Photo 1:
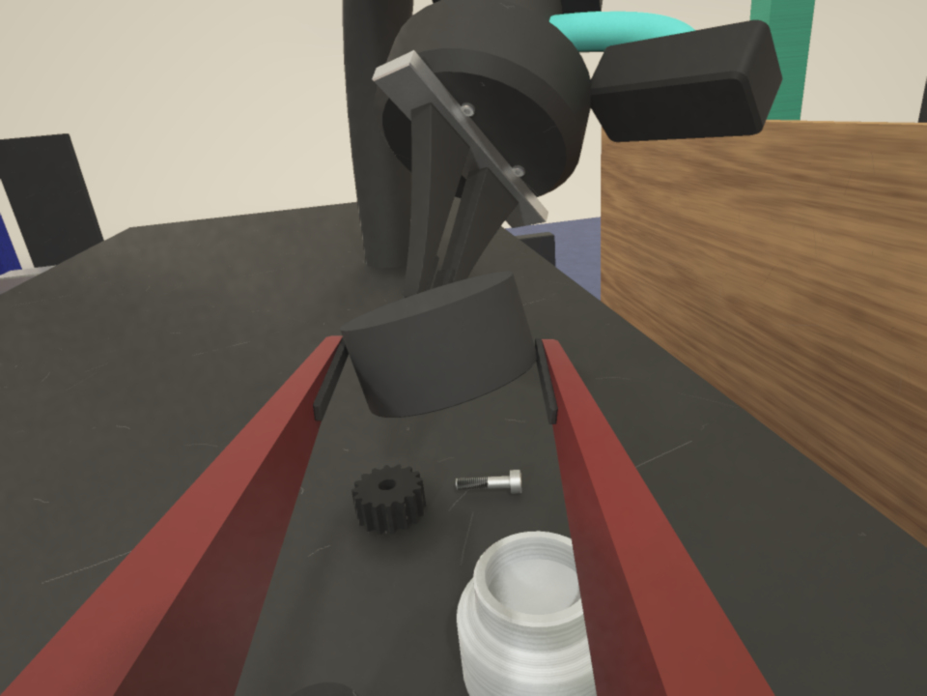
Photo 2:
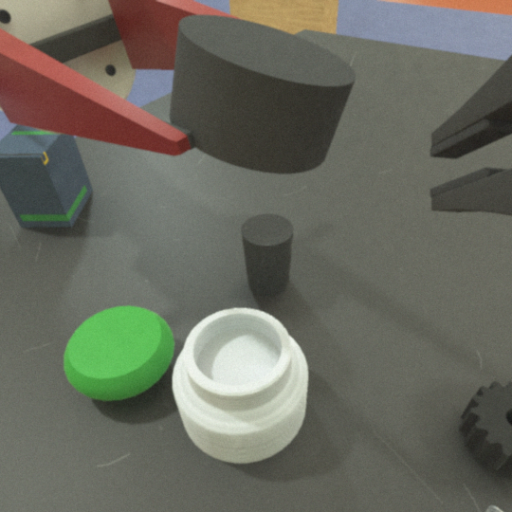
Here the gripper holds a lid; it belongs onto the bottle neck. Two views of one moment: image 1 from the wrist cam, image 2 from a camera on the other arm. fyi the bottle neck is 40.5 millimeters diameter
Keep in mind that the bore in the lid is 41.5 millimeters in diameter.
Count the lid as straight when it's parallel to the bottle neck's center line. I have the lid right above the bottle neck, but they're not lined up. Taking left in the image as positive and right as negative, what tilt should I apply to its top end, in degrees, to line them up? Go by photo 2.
16°
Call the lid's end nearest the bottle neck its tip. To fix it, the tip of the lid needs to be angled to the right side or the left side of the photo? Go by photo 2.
It needs to be angled to the right side.
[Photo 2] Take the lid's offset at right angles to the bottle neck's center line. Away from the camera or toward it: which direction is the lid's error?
Away from the camera.
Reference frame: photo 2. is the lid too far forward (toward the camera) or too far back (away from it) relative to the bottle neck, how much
too far back, 18.7 mm
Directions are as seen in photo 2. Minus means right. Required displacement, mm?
9.7 mm
